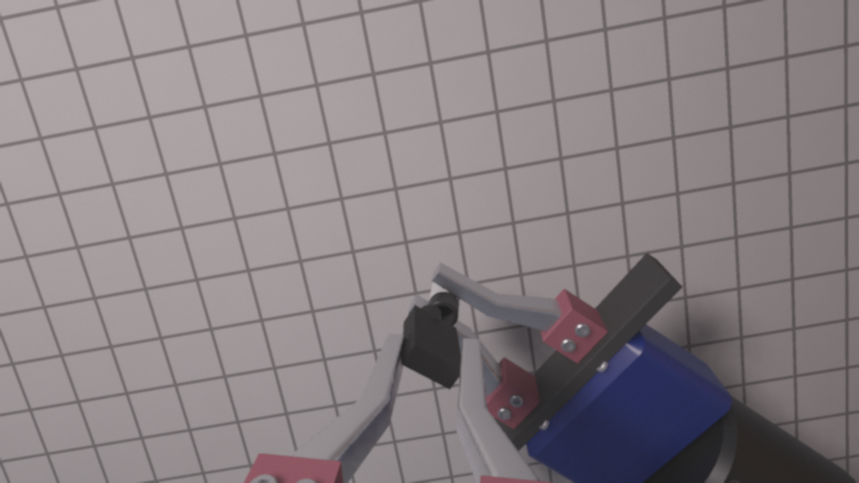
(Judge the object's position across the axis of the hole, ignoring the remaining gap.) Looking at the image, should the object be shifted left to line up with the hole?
No

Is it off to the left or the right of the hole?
left

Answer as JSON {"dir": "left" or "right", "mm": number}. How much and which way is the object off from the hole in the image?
{"dir": "left", "mm": 5}

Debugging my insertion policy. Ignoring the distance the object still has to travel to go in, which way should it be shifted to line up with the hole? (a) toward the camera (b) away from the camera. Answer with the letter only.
b

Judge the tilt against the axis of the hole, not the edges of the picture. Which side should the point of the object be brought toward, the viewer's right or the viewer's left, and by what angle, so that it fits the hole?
The viewer's right, 7°

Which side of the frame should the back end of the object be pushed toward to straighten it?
Left

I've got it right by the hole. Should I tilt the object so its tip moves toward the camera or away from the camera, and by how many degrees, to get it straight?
Tip toward the camera, 3°

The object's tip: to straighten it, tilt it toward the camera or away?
Toward, by 3°.

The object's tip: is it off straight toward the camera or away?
Away, by 3°.
